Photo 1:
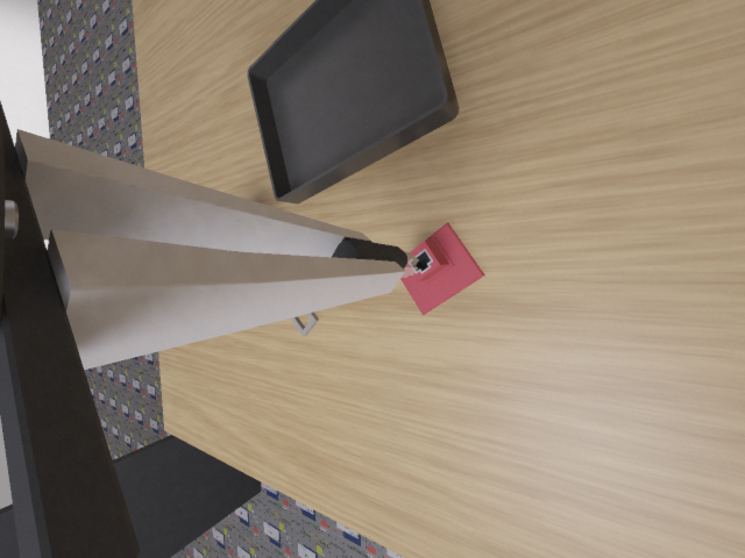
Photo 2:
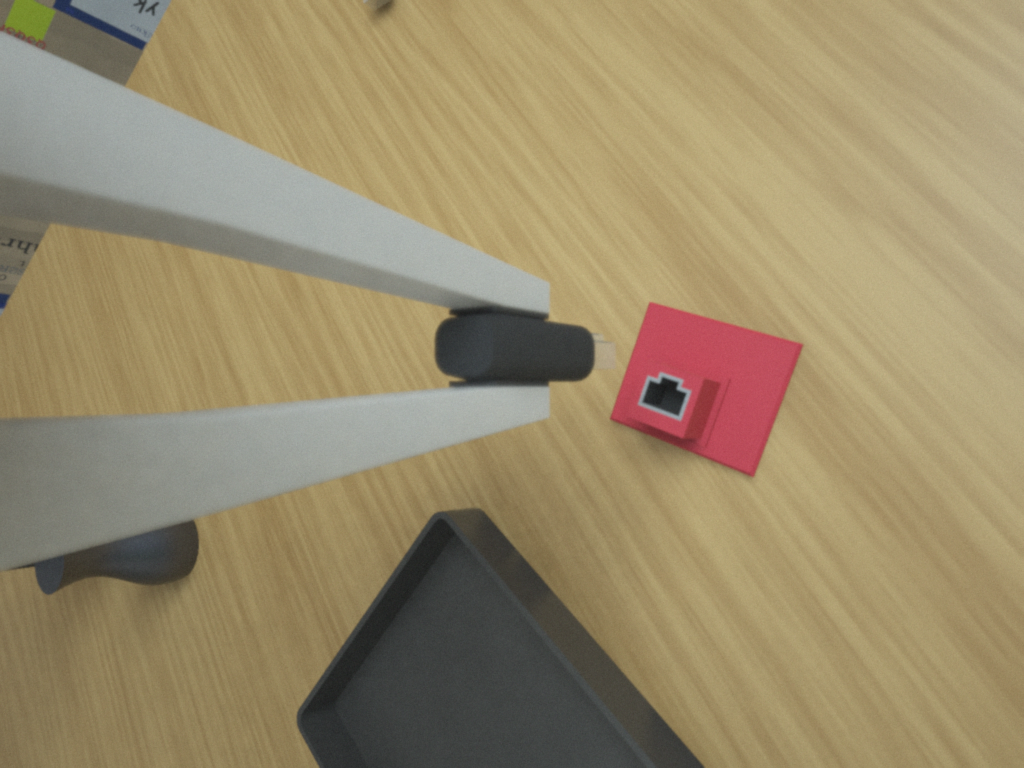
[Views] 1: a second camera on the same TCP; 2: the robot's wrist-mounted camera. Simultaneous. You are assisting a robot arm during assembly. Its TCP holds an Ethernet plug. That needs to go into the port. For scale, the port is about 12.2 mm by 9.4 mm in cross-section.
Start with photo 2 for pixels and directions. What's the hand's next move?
Swing the Ethernet plug's tail end 4° toward the top of the picture, pivoting on its tip. Turn it 19° clockwise, as seen from its tail end. Shift the Ethernet plug 7.3 mm toward the bottom of the picture and 6.2 mm nearer to the camera. Then guide it straight in.
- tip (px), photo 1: (408, 265)
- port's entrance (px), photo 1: (420, 261)
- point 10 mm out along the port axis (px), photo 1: (413, 261)
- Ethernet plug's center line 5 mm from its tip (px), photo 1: (403, 264)
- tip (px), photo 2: (595, 356)
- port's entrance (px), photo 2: (664, 397)
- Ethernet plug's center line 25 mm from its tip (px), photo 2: (541, 352)
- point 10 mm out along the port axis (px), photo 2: (650, 395)
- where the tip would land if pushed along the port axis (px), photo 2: (649, 369)
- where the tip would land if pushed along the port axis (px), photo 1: (434, 263)
